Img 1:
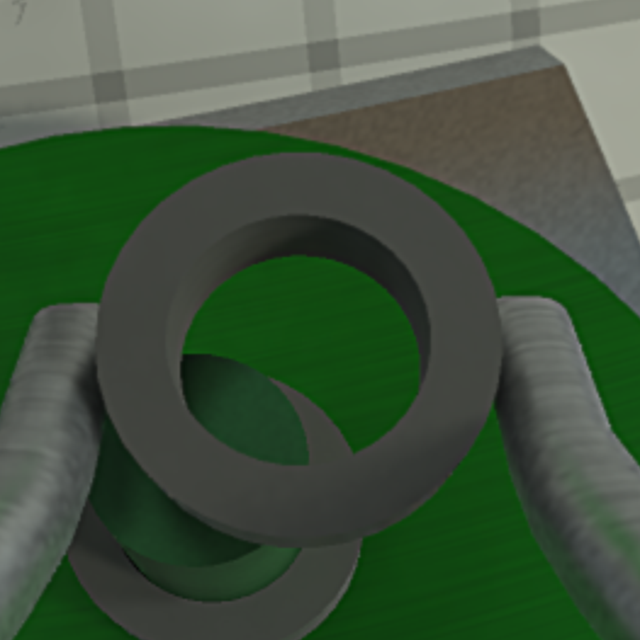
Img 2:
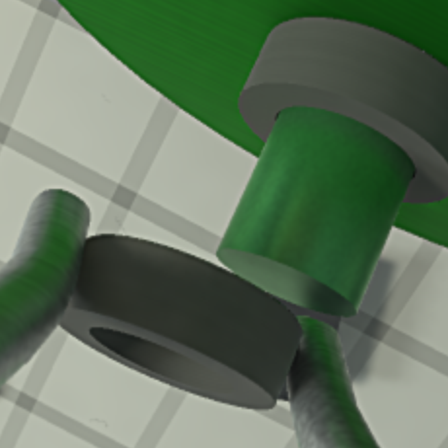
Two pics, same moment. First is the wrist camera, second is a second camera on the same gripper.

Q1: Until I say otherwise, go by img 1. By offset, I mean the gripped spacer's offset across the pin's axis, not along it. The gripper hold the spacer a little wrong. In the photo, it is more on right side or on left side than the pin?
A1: Right side
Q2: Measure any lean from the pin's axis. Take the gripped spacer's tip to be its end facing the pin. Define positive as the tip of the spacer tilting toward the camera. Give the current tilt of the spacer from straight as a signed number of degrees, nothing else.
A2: -6
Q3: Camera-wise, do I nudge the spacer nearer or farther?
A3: nearer
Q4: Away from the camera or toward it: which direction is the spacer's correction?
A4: Toward the camera.
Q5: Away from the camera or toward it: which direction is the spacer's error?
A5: Away from the camera.
